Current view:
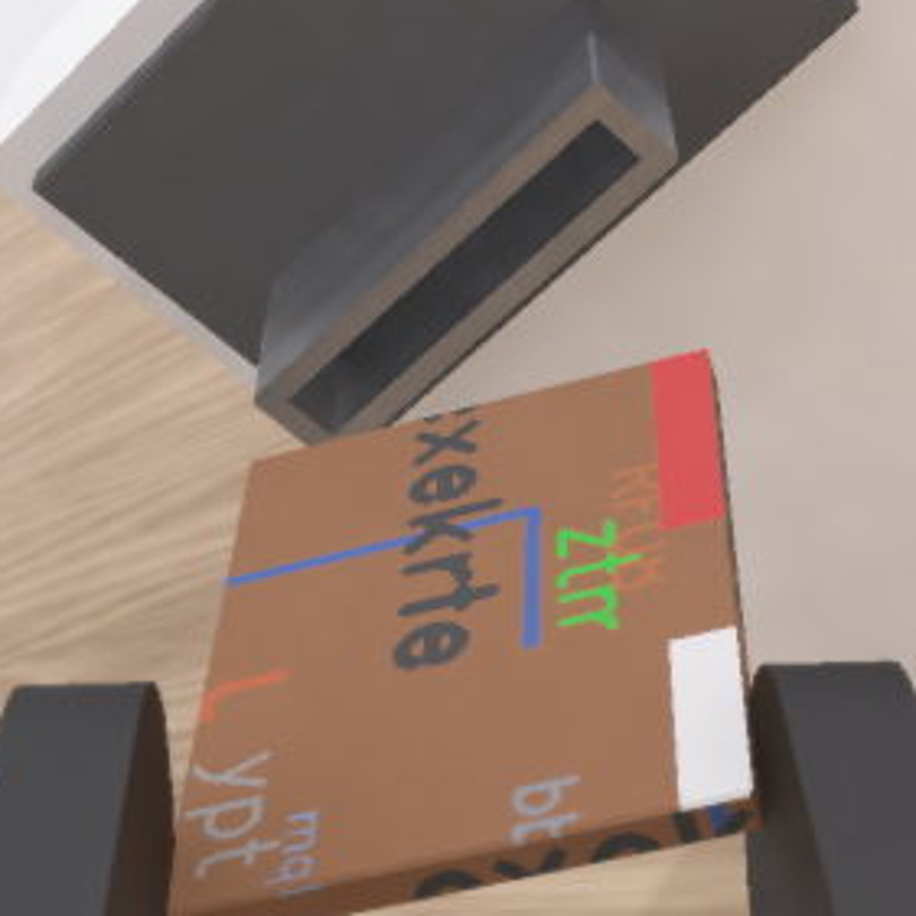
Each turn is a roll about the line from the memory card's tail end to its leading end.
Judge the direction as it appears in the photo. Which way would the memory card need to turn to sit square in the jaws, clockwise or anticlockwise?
Clockwise
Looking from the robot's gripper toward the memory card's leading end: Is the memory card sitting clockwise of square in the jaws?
No
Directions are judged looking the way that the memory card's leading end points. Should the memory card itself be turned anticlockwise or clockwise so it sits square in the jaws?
Clockwise
